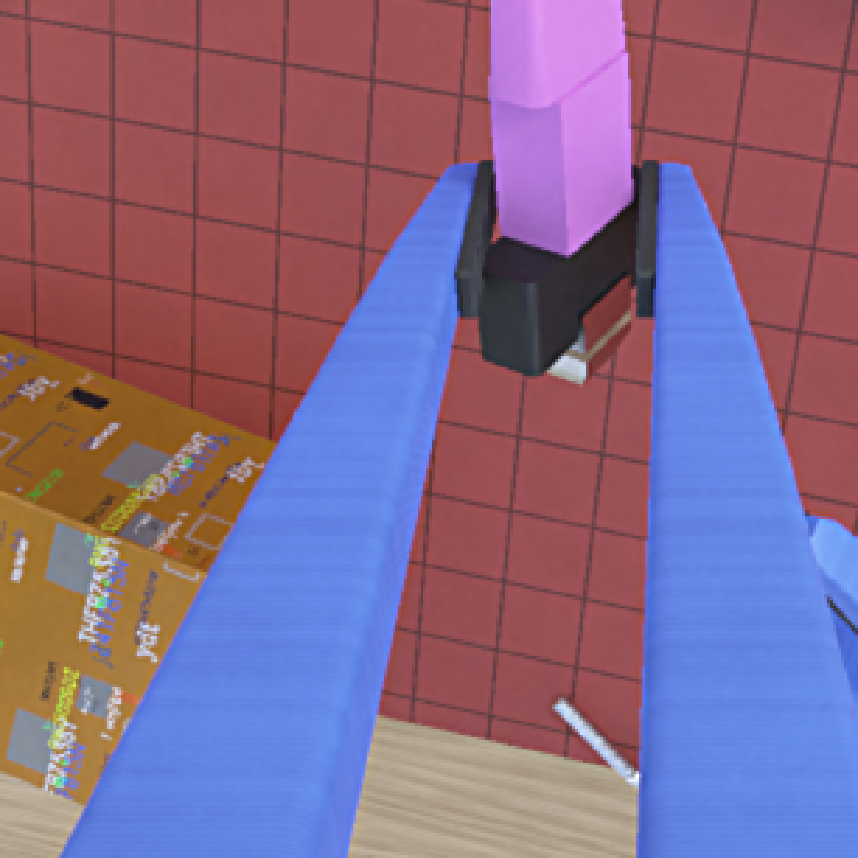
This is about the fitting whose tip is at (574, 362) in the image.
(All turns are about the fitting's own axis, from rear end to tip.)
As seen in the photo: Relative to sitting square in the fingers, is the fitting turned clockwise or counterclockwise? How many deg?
Clockwise, 30 deg
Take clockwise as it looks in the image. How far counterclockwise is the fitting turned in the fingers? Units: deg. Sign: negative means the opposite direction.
-30
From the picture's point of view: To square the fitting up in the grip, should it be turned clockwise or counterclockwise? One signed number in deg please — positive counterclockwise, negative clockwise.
30
